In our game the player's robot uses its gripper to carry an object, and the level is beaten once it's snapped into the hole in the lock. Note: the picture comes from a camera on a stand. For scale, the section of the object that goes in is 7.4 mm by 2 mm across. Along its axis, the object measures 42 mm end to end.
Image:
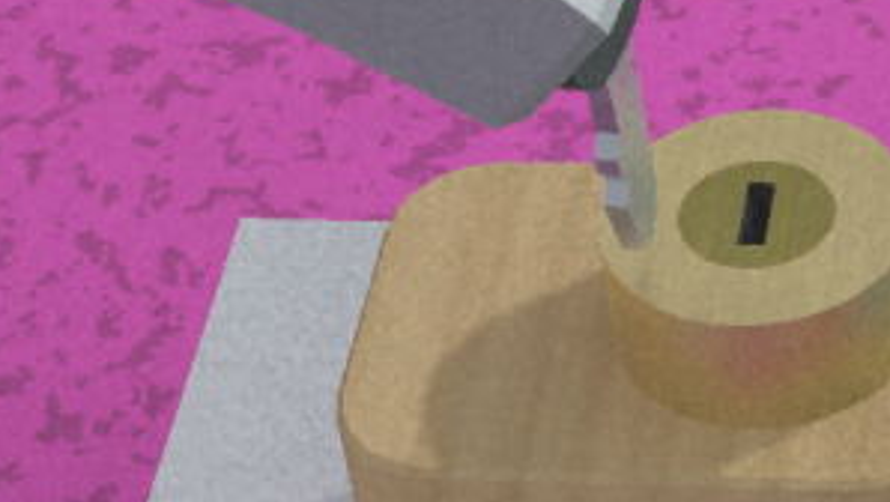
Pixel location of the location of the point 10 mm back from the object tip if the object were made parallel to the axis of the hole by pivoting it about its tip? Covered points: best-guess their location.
(625,151)
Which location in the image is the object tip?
(638,242)
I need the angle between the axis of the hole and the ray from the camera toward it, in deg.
48
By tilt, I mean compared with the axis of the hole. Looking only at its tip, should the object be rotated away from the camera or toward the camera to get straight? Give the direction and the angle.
Away from the camera, 5°
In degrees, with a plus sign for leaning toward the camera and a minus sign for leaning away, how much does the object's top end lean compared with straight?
-5°
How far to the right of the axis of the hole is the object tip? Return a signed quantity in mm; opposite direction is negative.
-10.0
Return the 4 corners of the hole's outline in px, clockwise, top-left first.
(748,183), (776,183), (764,246), (736,245)
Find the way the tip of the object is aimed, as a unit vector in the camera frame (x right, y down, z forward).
[0.11, 0.82, 0.57]
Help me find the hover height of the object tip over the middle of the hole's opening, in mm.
2.8
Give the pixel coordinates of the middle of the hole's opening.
(756,214)
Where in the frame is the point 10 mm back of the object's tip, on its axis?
(620,145)
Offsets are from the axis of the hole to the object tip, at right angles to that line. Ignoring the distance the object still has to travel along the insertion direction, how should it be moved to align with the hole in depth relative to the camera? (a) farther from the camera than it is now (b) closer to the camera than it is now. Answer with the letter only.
a
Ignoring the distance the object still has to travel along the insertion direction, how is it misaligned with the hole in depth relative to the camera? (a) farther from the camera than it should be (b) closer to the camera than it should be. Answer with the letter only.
b
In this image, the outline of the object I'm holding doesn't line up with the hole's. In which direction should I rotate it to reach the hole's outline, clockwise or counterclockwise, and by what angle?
Counterclockwise, 7°.
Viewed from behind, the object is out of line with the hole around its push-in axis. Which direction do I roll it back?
Counterclockwise
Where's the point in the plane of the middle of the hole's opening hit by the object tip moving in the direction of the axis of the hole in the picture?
(641,266)
